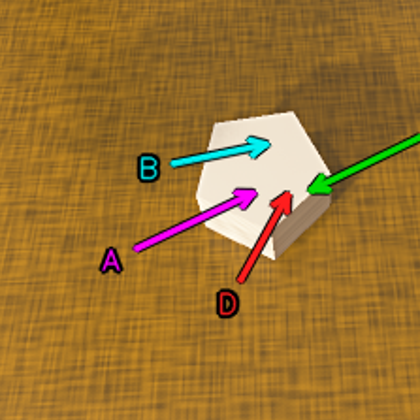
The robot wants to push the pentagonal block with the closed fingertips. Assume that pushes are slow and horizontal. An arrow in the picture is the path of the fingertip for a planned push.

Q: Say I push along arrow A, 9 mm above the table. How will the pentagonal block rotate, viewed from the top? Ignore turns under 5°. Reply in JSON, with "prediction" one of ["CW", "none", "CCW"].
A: {"prediction": "none"}
